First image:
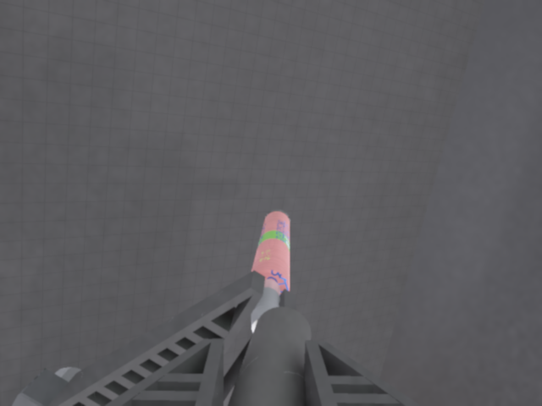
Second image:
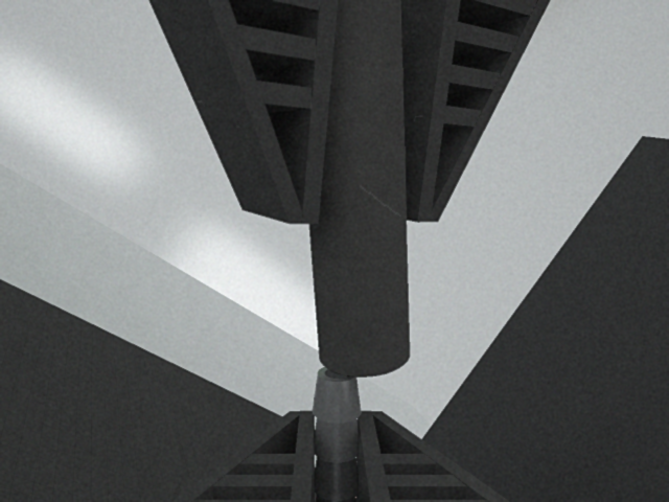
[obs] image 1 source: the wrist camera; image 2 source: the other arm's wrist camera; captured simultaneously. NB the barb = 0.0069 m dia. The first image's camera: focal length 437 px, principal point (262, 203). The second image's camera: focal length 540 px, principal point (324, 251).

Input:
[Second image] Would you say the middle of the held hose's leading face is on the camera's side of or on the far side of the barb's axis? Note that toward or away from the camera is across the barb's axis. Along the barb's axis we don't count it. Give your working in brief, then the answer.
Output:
The second image: leading end at (364, 356), barb at (336, 373)
The first image: leading end at (283, 332), barb at (263, 328)
Let g be the gap along the axis, d the offset away from the second image's camera, and s the offset to the right in the second image
s ≈ 3.8 mm
In the second image it looks 2.4 mm out along the axis: 0.91 g + 0.42 d - 0.01 s = 2.4
In the first image it looks 0.2 mm out along the axis: 0.45 g - 0.79 d + 0.42 s = 0.2
Solving: g = 1.5 mm, d = 2.6 mm
Final answer: Far side

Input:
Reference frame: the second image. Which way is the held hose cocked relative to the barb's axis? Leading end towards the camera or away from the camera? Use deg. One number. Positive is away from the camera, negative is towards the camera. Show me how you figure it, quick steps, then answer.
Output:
If it were straight, the held hose would be seen about 67° from end-on
It's seen about 64° from end-on
Its rear end leans 67 - 64 = 3° towards the camera, so its leading end points away from the camera
Final answer: 3
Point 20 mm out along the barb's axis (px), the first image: (257, 378)
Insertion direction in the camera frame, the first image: [0.06, -0.18, 0.98]
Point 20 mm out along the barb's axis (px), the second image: (337, 229)
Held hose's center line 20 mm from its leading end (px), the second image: (357, 217)
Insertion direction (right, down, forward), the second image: [0.00, 0.98, 0.21]
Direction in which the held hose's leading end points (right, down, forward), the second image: [0.07, 0.96, 0.26]
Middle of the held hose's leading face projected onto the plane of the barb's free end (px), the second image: (364, 365)
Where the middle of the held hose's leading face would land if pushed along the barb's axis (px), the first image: (283, 329)
